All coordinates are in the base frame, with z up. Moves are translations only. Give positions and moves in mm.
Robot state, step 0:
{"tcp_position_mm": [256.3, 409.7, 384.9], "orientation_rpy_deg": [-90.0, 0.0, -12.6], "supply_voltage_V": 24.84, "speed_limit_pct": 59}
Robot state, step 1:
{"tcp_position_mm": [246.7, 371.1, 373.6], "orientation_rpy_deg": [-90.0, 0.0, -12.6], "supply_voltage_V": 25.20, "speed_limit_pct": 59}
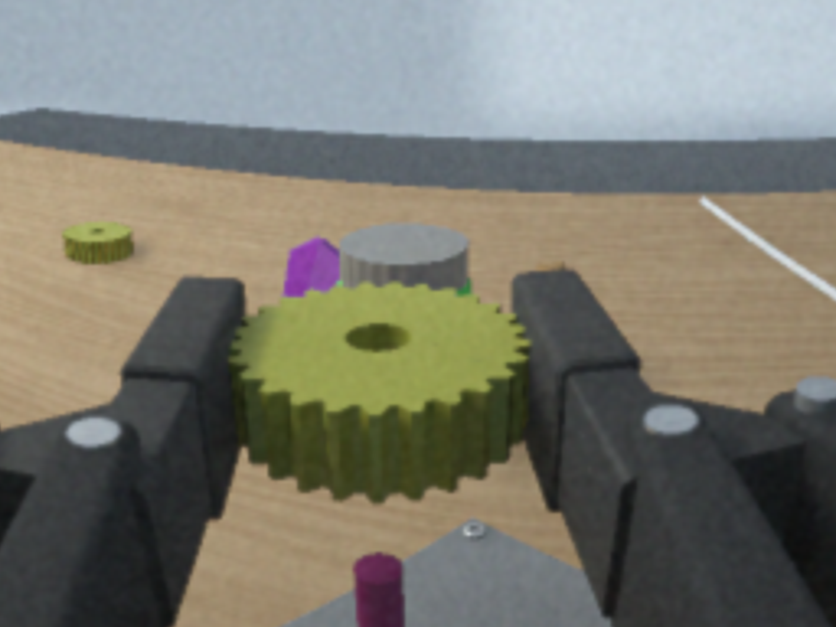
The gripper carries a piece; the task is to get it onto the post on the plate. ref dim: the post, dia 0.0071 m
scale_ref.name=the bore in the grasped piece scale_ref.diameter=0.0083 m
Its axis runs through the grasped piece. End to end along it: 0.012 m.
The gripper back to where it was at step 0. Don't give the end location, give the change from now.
[9.6, 38.6, 11.3]
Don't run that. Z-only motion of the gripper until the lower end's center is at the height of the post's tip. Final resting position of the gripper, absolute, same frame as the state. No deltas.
[246.7, 371.1, 347.2]
